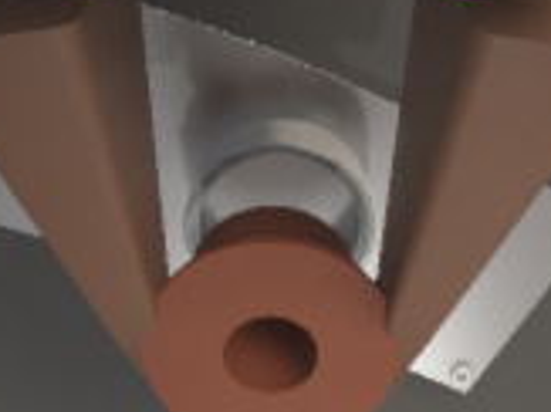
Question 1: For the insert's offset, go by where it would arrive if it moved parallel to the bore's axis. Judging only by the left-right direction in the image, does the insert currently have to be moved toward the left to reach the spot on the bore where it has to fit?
No
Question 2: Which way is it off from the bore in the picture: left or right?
Left
